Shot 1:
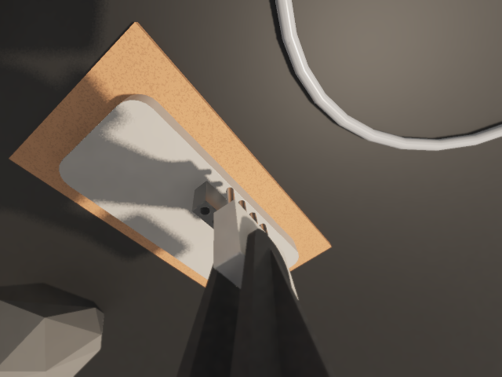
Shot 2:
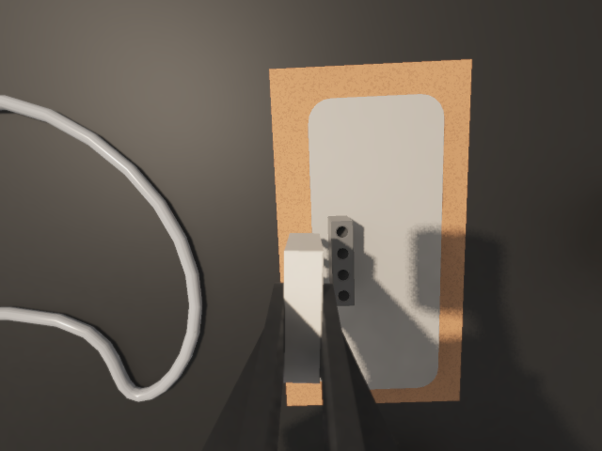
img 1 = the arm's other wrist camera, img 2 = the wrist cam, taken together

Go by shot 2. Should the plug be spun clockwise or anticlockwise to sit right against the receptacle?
anticlockwise
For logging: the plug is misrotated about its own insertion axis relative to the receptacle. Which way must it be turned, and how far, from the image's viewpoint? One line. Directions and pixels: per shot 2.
counterclockwise 3 degrees
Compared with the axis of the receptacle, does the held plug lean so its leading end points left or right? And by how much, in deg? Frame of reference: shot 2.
0°
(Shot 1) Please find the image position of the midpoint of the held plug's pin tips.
(247, 209)
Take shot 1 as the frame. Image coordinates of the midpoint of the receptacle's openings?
(223, 227)
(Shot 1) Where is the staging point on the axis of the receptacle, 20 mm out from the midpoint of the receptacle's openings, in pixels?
(224, 262)
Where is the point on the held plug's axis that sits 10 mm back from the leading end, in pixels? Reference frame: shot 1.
(249, 224)
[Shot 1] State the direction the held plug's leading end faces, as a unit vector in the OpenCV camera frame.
[-0.12, -0.52, 0.84]
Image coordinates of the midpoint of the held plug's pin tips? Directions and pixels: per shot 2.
(304, 270)
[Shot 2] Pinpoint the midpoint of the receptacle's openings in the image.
(343, 264)
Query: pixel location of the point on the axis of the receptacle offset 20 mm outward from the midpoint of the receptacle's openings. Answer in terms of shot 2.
(351, 283)
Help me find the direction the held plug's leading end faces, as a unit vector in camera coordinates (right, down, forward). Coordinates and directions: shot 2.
[0.02, -0.15, 0.99]
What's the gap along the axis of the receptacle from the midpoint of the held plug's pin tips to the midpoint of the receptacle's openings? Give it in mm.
0.7 mm
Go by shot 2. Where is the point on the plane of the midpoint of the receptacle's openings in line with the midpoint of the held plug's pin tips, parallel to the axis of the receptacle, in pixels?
(304, 270)
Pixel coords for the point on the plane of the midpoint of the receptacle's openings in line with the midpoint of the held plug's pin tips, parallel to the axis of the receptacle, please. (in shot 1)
(246, 208)
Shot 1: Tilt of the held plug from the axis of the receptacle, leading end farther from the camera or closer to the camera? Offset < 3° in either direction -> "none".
none
